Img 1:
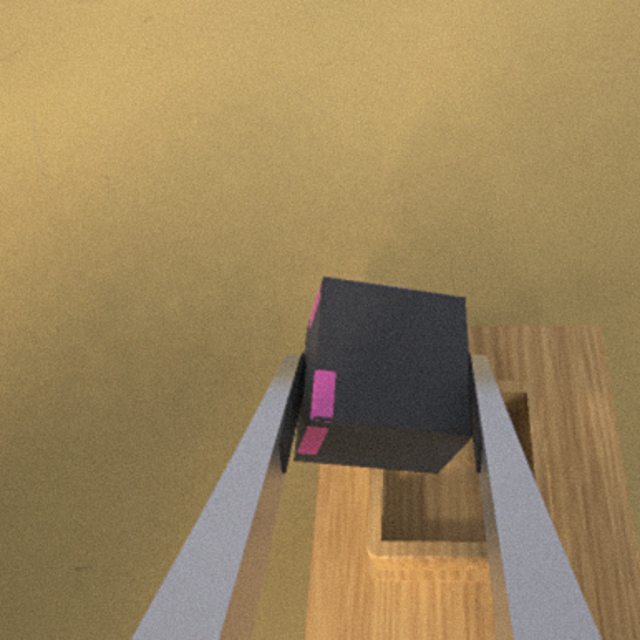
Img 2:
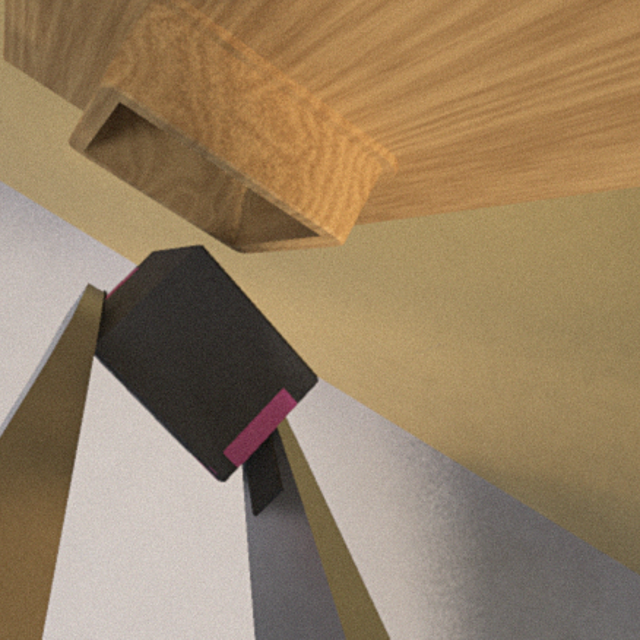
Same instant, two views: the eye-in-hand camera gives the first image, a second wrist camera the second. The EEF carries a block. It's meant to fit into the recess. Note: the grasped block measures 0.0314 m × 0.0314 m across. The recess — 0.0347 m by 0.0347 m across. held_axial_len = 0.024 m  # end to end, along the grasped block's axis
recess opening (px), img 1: x=458, y=462
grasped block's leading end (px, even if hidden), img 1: x=369, y=399
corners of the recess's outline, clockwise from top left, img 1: x=385, y=392, x=527, y=391, x=541, y=542, x=380, y=541
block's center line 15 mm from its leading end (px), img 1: x=384, y=371
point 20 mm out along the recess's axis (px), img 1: x=460, y=430
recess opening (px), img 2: x=188, y=188
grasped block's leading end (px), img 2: x=229, y=307
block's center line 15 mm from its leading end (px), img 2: x=173, y=363
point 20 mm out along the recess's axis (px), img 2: x=130, y=293
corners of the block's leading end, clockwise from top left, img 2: x=157, y=251, x=202, y=245, x=317, y=375, x=249, y=353
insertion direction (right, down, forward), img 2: [0.48, -0.87, 0.12]
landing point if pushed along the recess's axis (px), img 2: x=259, y=252
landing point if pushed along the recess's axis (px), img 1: x=373, y=419
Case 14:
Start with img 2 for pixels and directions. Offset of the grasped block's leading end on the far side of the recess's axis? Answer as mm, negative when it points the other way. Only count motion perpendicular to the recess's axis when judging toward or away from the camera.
+15
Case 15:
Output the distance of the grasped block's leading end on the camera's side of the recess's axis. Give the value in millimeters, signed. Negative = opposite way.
-15
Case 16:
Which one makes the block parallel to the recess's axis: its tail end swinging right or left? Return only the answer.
right
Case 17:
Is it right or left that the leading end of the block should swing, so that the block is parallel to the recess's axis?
left
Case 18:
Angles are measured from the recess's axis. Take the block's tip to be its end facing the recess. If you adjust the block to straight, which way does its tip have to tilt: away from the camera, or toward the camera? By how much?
Toward the camera, 4.2 degrees
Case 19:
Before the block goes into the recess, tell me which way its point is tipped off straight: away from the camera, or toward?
Away
